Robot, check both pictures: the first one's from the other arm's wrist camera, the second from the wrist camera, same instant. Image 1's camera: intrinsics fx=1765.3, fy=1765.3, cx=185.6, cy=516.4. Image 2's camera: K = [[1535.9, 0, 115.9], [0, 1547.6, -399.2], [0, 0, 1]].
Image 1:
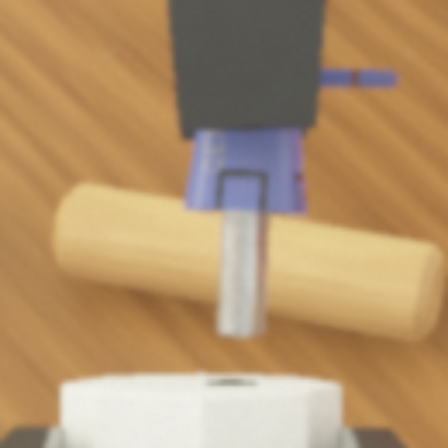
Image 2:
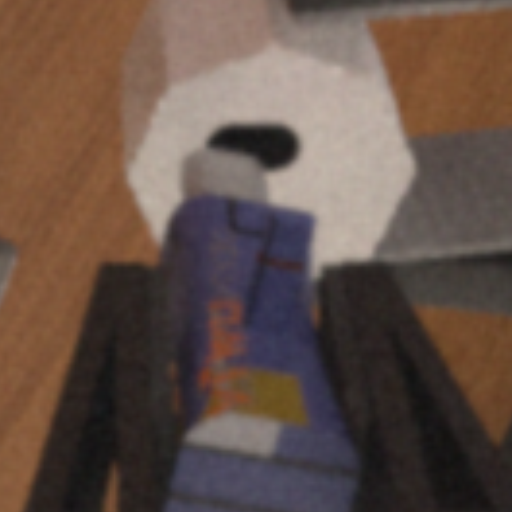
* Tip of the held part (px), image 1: (241, 333)
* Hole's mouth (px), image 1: (231, 382)
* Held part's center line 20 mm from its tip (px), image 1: (249, 149)
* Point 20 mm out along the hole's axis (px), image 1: (232, 196)
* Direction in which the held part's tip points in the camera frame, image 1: [-0.04, 0.99, 0.15]
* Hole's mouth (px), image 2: (253, 147)
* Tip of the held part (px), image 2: (222, 170)
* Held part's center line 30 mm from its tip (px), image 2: (250, 397)
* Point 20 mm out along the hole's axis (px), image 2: (274, 286)
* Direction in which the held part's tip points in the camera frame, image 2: [-0.01, -0.25, 0.97]
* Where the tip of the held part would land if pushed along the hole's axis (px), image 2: (218, 138)
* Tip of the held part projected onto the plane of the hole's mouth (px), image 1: (241, 380)
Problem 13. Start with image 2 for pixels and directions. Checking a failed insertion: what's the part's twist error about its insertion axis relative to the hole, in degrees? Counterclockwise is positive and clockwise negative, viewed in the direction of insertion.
-12°
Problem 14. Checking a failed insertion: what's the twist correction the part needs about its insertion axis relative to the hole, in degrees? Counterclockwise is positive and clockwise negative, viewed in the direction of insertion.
12°
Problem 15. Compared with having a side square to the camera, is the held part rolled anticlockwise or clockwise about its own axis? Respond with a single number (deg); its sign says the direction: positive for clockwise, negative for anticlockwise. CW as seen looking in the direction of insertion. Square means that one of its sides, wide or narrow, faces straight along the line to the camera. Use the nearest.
+20
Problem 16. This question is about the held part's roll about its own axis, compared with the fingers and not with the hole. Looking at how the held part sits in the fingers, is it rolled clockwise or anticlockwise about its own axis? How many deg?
Clockwise, 12 degrees
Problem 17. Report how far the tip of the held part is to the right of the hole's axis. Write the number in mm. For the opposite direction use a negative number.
-3.4
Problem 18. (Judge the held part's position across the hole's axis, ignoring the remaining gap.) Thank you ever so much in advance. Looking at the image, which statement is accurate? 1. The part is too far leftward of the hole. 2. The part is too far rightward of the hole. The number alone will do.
1
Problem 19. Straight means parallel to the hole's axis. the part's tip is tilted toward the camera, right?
no
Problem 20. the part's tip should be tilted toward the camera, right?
yes
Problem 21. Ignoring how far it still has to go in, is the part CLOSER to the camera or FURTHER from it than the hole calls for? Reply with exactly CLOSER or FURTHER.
CLOSER
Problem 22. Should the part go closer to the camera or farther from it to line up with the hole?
Farther
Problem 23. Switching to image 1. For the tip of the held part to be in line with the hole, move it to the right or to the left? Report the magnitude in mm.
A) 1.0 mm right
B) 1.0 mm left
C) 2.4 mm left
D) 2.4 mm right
B
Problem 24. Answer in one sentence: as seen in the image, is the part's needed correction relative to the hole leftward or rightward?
Its needed correction is leftward.
